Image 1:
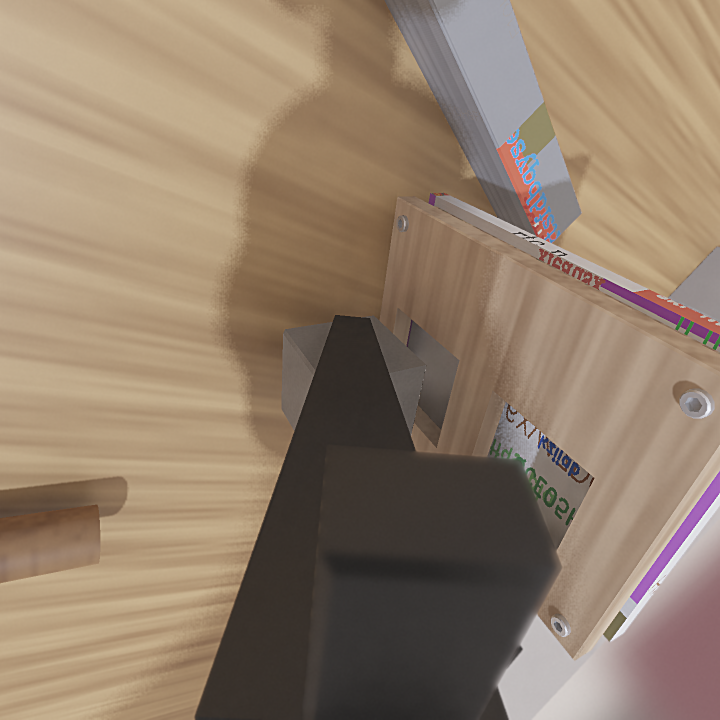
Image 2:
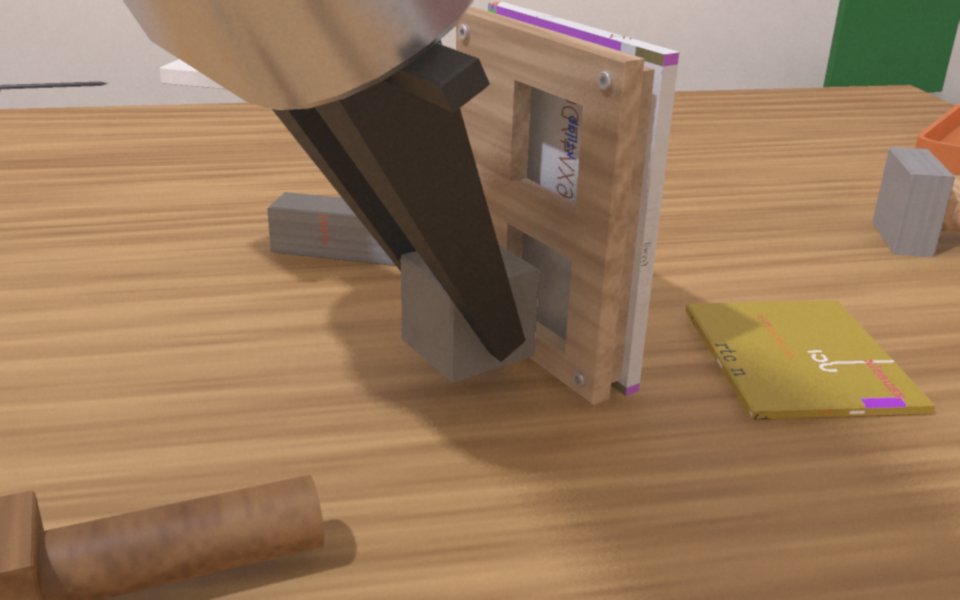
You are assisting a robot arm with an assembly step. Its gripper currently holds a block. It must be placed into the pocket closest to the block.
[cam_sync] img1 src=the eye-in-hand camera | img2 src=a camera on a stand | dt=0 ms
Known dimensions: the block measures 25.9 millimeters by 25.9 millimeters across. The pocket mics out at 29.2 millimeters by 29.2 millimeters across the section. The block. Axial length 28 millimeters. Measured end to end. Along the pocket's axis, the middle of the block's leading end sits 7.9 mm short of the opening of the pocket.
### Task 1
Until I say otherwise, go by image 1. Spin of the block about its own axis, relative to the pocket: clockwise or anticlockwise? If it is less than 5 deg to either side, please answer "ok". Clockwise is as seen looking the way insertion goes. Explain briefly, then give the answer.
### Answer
Across its leading end, its midline runs from (387, 413) to (400, 340)
Matched to the pocket, that would run from (387, 413) to (400, 340)
So it's rolled about 0°
Answer: ok
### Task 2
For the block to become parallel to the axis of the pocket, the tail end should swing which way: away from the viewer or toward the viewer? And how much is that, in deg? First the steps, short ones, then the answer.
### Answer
If it were straight, the block would be seen about 60° from end-on
It's seen about 60° from end-on
Its tail end leans 60 - 60 = 0°
Answer: 0 deg
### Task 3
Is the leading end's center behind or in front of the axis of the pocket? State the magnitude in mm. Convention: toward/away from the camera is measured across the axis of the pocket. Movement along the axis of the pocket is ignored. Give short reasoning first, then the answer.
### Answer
Image 1: leading end at (393, 378), pocket at (416, 376)
Image 2: leading end at (510, 294), pocket at (535, 288)
Let g be the gap along the axis, d the offset away from image 1's camera, and s the offset downward in image 1
s ≈ -0.8 mm
In image 1 it looks 6.3 mm out along the axis: 0.84 g + 0.54 d = 6.3
In image 2 it looks -0.6 mm across the axis (down is positive): 0.99 d - 0.15 s = -0.6
Solving: g = 8.0 mm, d = -0.7 mm
Answer: In front, 0.7 mm
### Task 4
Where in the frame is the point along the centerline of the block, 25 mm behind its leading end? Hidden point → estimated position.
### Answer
(308, 397)
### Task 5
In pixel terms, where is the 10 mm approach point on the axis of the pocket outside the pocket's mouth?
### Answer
(386, 383)
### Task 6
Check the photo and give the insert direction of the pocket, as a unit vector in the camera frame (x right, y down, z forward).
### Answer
[0.88, -0.18, 0.44]
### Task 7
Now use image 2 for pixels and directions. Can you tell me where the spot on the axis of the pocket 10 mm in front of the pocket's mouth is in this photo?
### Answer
(506, 297)
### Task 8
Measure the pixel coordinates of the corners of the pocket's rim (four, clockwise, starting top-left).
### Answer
(507, 222), (572, 260), (564, 356), (503, 313)
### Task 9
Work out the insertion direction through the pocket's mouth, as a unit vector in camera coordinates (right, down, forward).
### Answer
[0.83, -0.23, 0.50]
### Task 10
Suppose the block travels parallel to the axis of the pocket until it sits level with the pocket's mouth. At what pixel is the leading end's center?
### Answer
(533, 287)
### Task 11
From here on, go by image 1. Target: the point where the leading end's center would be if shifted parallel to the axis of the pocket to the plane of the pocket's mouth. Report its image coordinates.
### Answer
(417, 373)
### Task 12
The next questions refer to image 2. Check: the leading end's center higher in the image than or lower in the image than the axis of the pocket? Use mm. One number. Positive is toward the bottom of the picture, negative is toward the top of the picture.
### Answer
-0.6
